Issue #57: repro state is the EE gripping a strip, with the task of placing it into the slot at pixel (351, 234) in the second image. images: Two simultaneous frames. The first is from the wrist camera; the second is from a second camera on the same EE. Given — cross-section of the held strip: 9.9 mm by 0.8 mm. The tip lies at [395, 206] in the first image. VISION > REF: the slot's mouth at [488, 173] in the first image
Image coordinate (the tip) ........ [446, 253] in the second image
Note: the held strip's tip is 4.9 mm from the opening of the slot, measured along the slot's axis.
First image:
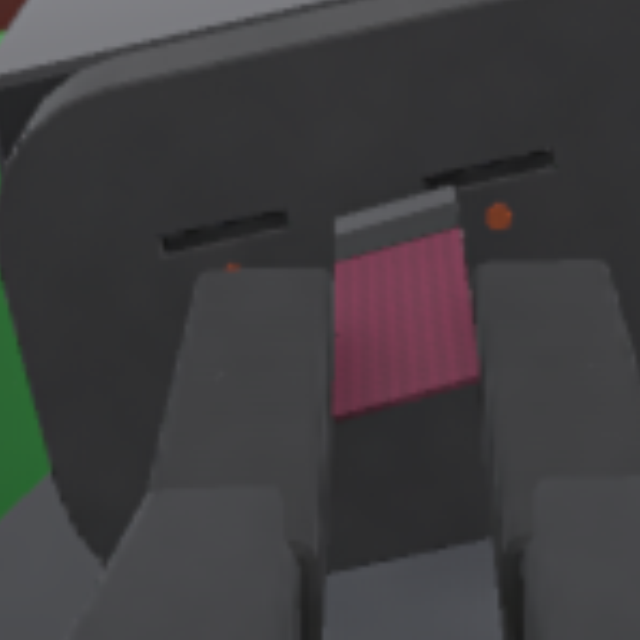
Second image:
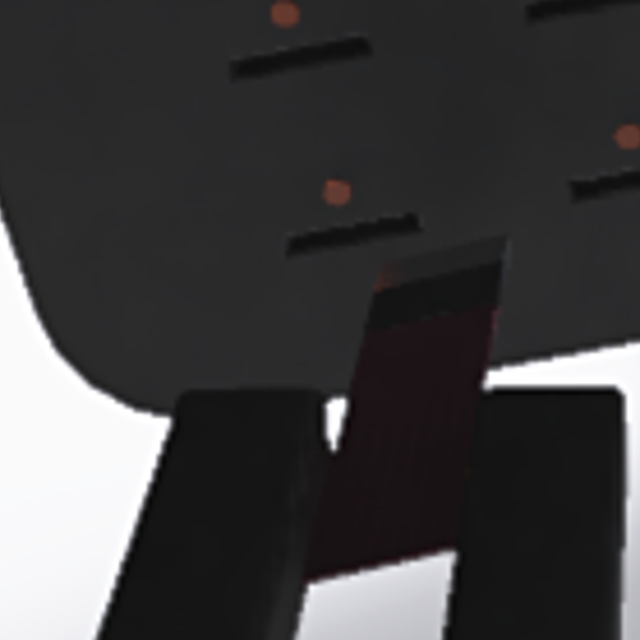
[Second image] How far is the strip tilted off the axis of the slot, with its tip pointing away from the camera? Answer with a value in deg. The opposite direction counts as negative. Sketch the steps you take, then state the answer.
Tip at [446, 253]
30 mm back along its center line: [395, 483]
If it were straight, that would be at [402, 487]
The difference has a component of 3.3 px closer to the camera
At about 13.47 px/mm, that's 3.3 / 13.47 = 0.2 mm
Its back end leans asin(0.2 / 30) = 0° that way
Answer: 0
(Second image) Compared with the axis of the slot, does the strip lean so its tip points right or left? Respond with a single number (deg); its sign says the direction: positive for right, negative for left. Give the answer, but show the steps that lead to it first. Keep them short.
Tip at [446, 253]
30 mm back along its center line: [395, 483]
If it were straight, that would be at [402, 487]
The difference has a component of 7.5 px left
At about 15.85 px/mm, that's 7.5 / 15.85 = 0.5 mm
Its back end leans asin(0.5 / 30) = 1° that way, so its tip points right
Answer: 1
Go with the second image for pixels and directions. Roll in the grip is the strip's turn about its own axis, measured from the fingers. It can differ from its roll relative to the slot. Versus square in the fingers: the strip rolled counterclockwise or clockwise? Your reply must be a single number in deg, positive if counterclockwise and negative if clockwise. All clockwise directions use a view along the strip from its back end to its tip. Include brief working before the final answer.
Across its tip, its midline runs from [383, 268] to [510, 237]
Square in the fingers, that would run from [380, 253] to [513, 252]
So it's rolled about 15° counterclockwise
Answer: 15
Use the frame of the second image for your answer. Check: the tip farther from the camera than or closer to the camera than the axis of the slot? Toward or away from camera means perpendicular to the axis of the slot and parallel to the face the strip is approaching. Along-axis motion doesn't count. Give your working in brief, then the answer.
The second image: tip at [446, 253], slot at [351, 234]
The first image: tip at [395, 206], slot at [488, 173]
Let g be the gap along the axis, d the offset away from the second image's camera, and s the offset to the right in the second image
s ≈ 7.3 mm
In the second image it looks -0.4 mm out along the axis: 0.5 g + 0.87 d - 0.03 s = -0.4
In the first image it looks 1.5 mm out along the axis: 0.29 g - 0.89 d - 0.35 s = 1.5
Solving: g = 4.8 mm, d = -3.0 mm
Answer: closer
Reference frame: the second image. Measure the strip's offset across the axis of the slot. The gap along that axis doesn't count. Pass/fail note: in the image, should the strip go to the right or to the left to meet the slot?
To the left
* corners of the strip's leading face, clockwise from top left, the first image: [335, 218], [452, 185], [455, 194], [337, 228]
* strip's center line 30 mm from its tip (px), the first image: [404, 347]
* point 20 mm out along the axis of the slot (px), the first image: [501, 252]
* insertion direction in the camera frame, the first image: [0.00, -0.14, 0.99]
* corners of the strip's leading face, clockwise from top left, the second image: [381, 263], [509, 233], [512, 242], [384, 272]
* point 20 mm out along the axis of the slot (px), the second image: [313, 376]
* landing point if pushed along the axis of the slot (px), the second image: [452, 221]
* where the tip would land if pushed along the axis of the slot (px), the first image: [394, 188]
